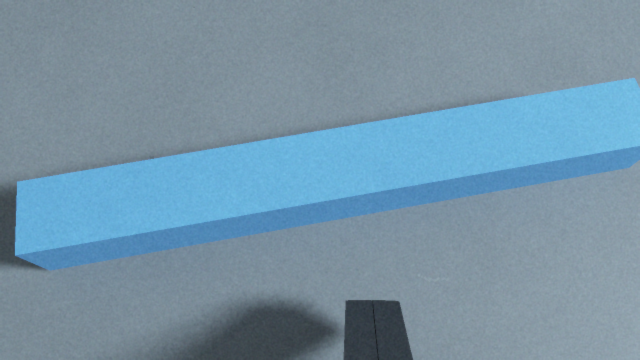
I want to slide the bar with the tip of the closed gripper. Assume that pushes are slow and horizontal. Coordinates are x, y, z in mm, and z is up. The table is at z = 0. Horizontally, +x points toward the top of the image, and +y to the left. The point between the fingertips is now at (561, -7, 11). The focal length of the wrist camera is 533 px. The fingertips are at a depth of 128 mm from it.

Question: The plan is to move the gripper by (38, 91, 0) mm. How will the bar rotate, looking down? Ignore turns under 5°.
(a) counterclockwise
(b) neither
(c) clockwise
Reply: c
